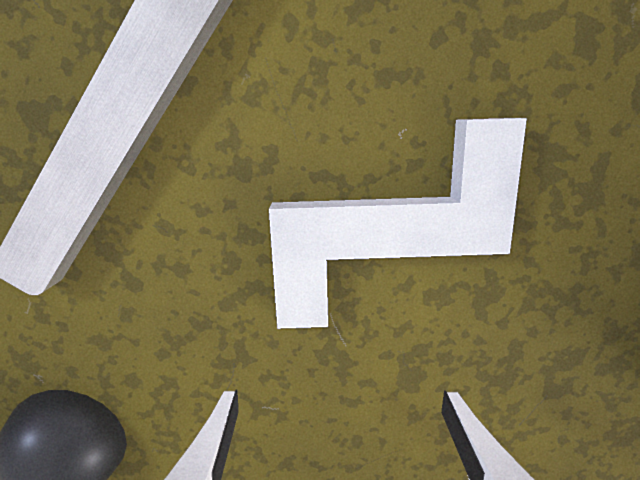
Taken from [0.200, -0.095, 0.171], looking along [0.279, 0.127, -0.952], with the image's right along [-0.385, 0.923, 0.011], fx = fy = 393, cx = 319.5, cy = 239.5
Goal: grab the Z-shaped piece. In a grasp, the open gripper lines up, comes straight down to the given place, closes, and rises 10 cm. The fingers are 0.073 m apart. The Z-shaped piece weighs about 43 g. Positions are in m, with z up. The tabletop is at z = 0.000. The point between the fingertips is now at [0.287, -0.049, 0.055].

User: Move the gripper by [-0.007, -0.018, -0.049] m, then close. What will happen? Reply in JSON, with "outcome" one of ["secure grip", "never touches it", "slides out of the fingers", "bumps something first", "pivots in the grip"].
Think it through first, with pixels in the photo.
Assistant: Open fingertips: [226, 303] and [383, 305]
Their height above the table: 0.005 m
Way in: clear.
The fingers overlap it by 0.007 m from their tips.
Width at the pads: 0.022 m
Once gripped, the pads press on it head-on.
Weight: about 43 g
Center of mass: [389, 227], 0.054 m horizontally from the middle of where it's gripped
The pads can hold that.
Answer: {"outcome": "secure grip"}

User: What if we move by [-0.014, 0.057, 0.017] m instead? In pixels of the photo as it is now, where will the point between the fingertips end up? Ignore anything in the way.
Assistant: [522, 458]
